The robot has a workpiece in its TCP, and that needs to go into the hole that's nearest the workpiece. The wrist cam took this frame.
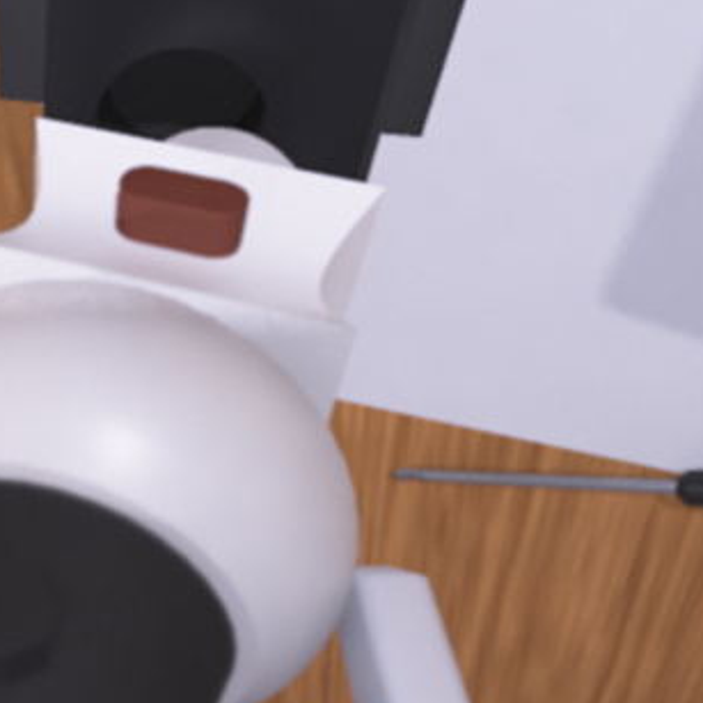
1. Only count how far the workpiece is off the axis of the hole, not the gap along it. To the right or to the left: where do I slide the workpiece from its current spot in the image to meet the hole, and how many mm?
To the left, 5.8 mm
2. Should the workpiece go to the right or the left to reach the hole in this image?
The left
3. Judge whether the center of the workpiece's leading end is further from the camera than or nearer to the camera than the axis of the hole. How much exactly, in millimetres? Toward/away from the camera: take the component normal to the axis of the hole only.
further, 4.5 mm
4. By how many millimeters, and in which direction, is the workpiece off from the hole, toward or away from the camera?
4.5 mm away from the camera
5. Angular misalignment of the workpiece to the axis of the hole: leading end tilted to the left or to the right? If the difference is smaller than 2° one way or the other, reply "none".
right
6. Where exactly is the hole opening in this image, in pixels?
(180, 134)
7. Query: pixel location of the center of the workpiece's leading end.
(219, 210)
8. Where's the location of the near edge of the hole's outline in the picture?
(180, 47)
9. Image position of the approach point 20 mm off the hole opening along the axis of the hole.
(177, 205)
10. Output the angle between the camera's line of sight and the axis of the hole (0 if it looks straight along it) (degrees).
26.5°
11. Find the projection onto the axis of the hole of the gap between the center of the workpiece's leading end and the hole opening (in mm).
13.9 mm
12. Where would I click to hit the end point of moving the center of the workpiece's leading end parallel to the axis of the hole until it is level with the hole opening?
(219, 161)
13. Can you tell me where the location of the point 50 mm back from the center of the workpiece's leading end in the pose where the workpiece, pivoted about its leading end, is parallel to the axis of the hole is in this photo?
(224, 464)
